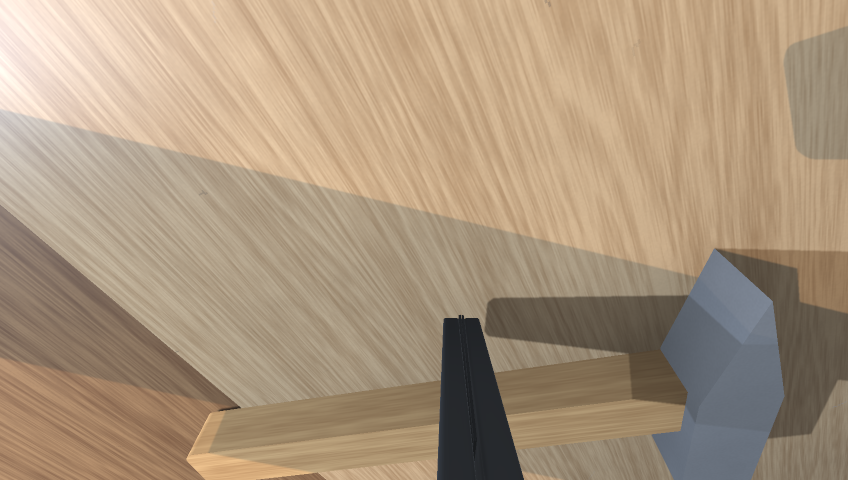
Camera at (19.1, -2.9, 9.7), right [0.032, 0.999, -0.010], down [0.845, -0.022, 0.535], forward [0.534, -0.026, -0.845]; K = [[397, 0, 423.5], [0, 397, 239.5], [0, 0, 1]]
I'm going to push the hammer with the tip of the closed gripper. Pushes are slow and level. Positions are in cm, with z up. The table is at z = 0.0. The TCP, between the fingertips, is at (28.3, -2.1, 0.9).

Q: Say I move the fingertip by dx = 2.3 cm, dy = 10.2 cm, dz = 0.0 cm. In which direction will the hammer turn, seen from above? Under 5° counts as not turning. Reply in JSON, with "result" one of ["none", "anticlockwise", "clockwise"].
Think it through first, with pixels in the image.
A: The push goes from (459, 334) to (763, 379).
In the image, it goes mostly right.
The center of mass is at (674, 401). Projected to the push's height, it's at (670, 394).
The push's line passes above the center of mass.
Pushing right, above the center of mass, turns it clockwise.
Answer: {"result": "clockwise"}
